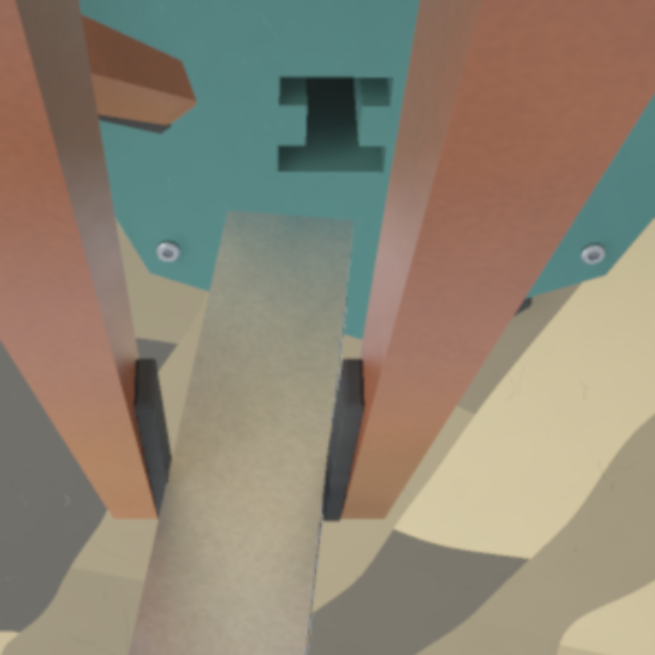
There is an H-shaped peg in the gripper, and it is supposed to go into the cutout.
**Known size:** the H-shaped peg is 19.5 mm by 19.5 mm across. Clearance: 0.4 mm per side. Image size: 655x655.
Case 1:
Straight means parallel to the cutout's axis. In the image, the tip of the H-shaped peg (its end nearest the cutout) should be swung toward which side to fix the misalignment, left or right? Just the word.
left

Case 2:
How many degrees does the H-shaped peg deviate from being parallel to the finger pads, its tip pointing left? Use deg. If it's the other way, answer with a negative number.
-7

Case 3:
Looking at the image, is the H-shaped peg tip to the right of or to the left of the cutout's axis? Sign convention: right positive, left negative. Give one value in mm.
-8.4

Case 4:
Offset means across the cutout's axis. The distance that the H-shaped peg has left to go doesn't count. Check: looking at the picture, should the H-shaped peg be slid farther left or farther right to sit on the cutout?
Farther right

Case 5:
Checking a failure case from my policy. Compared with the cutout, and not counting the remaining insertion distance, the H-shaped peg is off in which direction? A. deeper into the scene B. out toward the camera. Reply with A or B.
B

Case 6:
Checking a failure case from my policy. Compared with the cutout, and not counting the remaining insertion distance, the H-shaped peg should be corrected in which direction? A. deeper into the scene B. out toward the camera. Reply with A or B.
A
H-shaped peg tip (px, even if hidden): [289, 262]
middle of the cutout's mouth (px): [333, 126]
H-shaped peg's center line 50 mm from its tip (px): [249, 506]
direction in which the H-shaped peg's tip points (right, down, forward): [0.13, -0.76, 0.63]
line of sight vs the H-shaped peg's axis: 40 deg
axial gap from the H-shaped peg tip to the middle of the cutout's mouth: 41.6 mm
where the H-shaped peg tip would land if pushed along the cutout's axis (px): [286, 112]
